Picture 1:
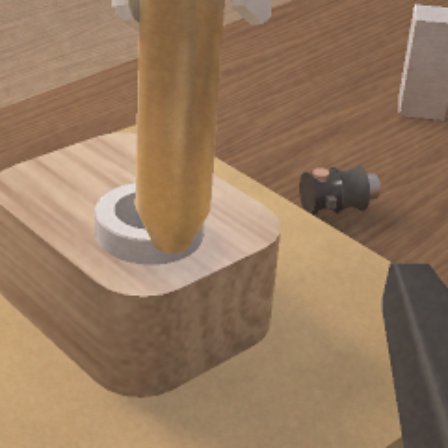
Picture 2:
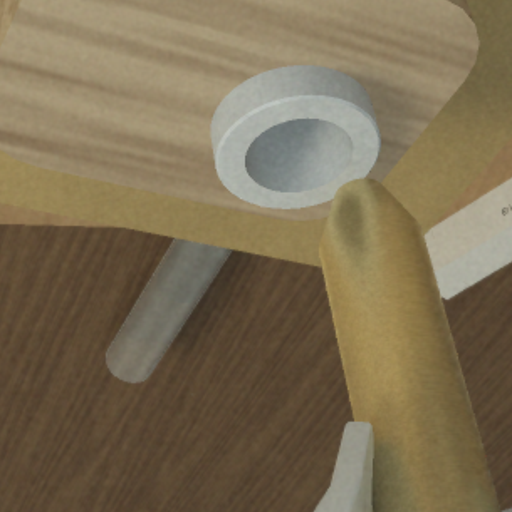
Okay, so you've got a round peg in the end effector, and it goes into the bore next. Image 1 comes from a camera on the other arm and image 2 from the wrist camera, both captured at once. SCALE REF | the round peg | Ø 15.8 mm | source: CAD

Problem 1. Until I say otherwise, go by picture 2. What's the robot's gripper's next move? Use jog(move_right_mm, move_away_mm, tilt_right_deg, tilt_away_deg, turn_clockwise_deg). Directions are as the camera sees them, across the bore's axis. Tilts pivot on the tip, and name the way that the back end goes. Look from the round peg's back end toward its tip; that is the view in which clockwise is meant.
jog(-7.5, -11.8, 0, 0, 0)
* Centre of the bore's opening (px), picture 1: (149, 209)
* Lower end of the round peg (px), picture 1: (171, 242)
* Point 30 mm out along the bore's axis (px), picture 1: (153, 88)
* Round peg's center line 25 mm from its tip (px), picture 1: (176, 140)
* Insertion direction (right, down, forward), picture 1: [-0.03, 0.85, 0.52]
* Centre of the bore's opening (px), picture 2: (299, 156)
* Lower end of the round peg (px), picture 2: (359, 195)
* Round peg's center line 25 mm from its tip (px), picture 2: (392, 328)
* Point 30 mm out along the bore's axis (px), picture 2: (334, 324)
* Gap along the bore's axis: 0.2 mm
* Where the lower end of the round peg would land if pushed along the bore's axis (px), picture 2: (359, 194)
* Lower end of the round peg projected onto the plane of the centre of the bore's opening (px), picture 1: (171, 243)
